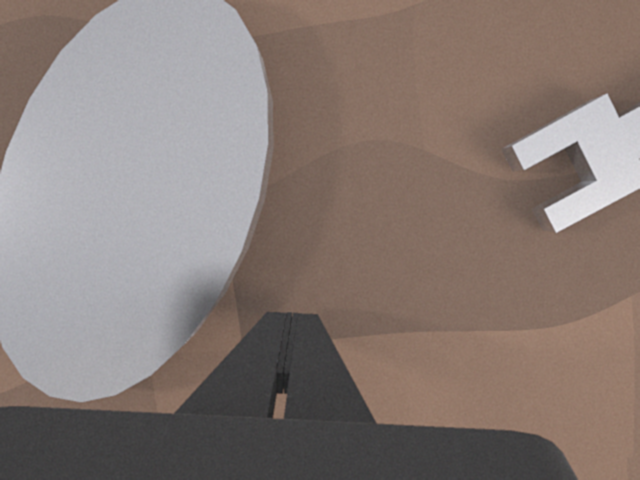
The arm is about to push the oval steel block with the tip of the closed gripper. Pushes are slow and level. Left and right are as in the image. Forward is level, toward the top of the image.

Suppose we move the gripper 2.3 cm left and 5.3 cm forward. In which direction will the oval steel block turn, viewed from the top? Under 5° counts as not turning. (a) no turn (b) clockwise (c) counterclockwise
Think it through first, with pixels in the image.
The push goes from [292, 321] to [222, 165].
In the image, it goes mostly up.
The center of mass is at [134, 202].
The push's line passes right of the center of mass.
Pushing up, right of the center of mass, turns it counterclockwise.
Answer: c

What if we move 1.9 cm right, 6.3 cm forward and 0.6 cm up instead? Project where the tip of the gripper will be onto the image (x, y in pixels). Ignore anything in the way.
[349, 133]

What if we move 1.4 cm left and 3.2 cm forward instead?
[251, 230]
